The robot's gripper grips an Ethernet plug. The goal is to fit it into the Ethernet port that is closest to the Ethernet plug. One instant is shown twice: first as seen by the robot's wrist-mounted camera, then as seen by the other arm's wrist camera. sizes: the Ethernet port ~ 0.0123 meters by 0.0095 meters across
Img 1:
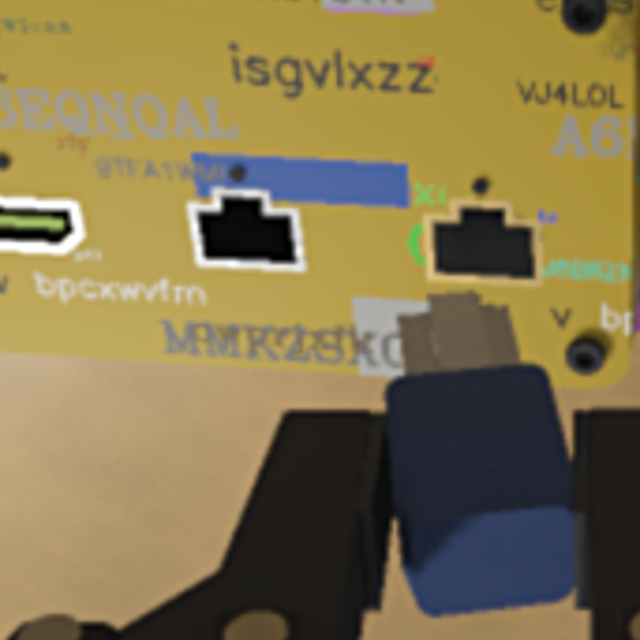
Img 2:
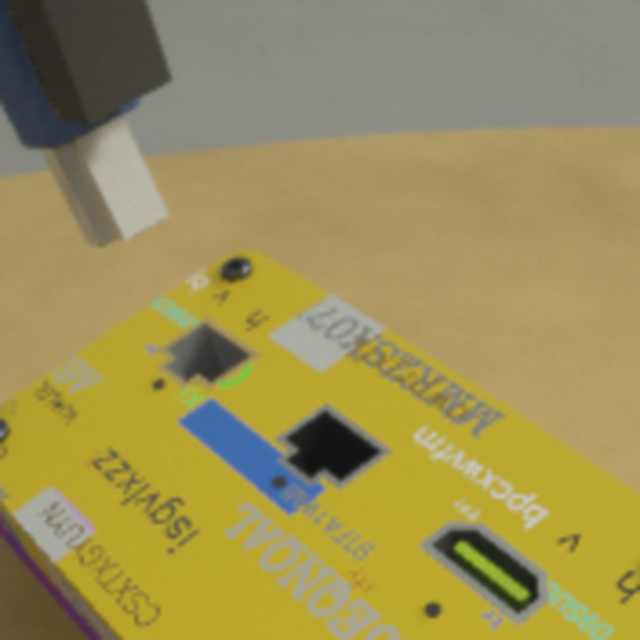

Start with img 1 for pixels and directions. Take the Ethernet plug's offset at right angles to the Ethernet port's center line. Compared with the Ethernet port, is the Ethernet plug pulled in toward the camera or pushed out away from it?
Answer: Pulled in
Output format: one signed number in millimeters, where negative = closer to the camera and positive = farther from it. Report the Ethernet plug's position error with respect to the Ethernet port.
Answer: -4
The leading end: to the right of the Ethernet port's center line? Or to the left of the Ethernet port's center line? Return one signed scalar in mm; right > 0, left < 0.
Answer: 0
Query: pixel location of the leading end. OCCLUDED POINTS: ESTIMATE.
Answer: [453, 335]
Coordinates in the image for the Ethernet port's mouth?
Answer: [483, 250]
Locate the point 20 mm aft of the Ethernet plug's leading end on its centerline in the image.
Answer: [474, 450]
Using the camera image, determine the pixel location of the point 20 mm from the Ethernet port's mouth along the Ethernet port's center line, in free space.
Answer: [451, 339]
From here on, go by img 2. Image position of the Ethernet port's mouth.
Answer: [208, 352]
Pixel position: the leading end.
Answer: [130, 225]
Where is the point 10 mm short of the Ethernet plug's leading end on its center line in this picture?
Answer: [98, 159]
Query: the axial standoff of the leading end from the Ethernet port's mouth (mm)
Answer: 25
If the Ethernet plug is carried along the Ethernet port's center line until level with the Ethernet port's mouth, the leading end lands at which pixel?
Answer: [183, 361]
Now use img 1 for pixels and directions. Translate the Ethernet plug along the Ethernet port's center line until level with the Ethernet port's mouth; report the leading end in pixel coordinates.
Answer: [492, 225]
